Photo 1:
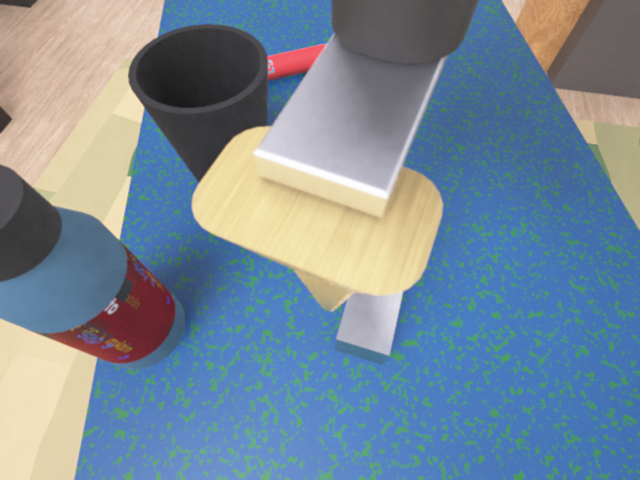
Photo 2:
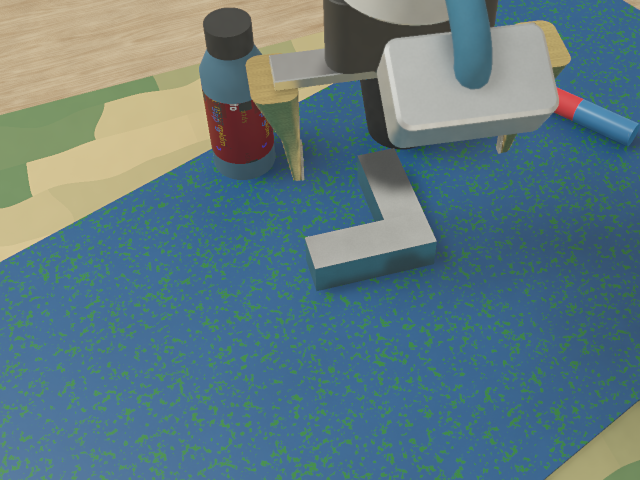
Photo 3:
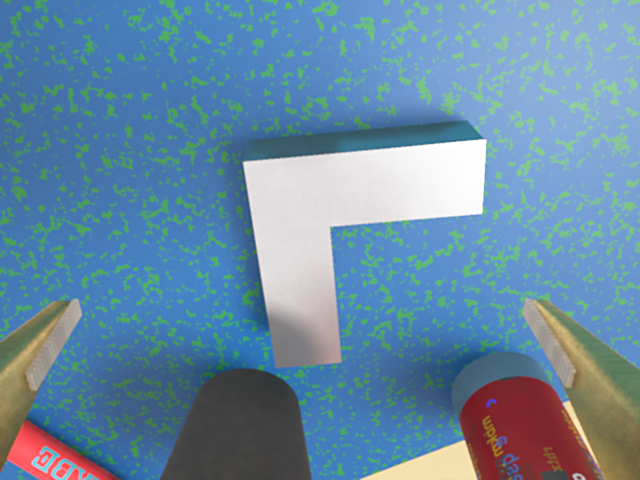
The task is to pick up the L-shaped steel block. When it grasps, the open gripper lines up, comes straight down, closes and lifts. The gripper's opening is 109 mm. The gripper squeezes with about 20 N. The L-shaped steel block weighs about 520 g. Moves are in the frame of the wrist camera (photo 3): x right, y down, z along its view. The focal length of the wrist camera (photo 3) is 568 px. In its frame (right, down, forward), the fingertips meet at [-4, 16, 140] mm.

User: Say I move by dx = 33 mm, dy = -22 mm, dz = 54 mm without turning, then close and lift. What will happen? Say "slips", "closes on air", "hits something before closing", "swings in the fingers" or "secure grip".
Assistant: secure grip
